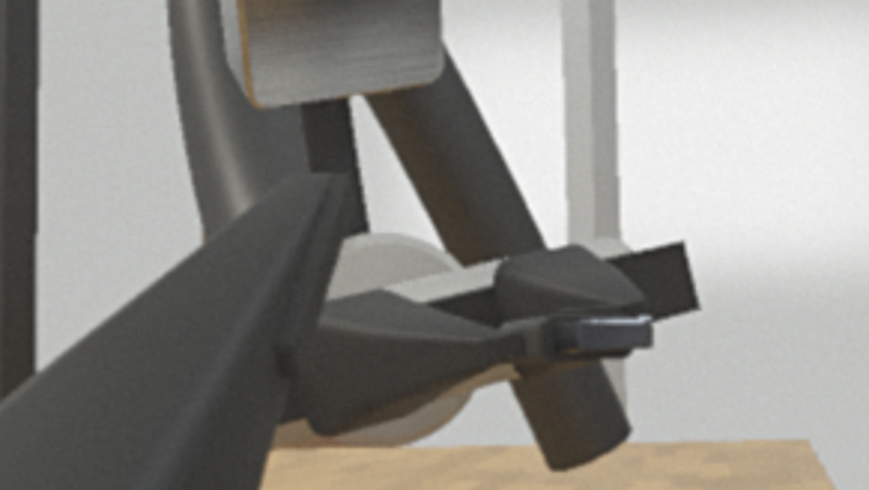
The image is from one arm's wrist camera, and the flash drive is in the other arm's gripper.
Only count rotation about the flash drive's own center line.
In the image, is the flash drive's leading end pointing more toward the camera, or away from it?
Toward

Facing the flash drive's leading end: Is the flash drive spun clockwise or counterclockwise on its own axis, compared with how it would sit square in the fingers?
Clockwise
